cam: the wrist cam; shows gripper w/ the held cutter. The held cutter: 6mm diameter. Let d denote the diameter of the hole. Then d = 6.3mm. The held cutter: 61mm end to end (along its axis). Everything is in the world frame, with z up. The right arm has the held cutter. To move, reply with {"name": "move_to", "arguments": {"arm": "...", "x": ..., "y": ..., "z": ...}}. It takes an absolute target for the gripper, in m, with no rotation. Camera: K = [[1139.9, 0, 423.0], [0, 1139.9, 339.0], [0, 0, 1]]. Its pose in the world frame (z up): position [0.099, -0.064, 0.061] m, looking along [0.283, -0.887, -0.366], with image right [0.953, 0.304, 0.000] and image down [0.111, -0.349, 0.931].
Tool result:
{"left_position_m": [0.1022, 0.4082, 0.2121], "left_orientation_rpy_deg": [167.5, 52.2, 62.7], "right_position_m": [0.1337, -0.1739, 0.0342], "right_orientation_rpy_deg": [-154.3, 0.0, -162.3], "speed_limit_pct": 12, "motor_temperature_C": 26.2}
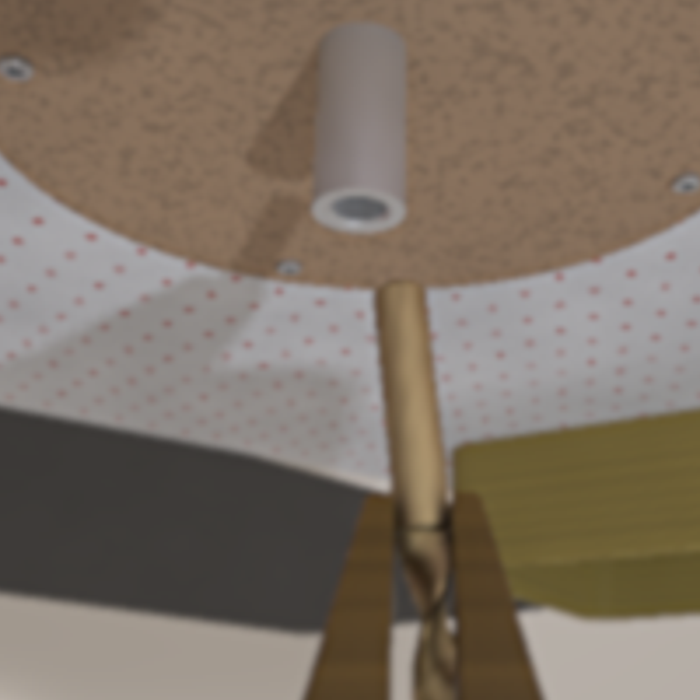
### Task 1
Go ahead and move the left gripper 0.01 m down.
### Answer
{"name": "move_to", "arguments": {"arm": "left", "x": 0.1022, "y": 0.4082, "z": 0.2021}}

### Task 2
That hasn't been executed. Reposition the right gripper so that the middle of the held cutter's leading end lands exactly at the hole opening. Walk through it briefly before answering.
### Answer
Now at [0.1337, -0.1739, 0.0342]
Move by [-0.0044, -0.0011, -0.0094]
x: 0.1337 - 0.0044 = 0.1293
y: -0.1739 - 0.0011 = -0.1750
z: 0.0342 - 0.0094 = 0.0248
Answer: {"name": "move_to", "arguments": {"arm": "right", "x": 0.1293, "y": -0.1750, "z": 0.0248}}

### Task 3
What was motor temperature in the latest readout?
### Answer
26.2 C
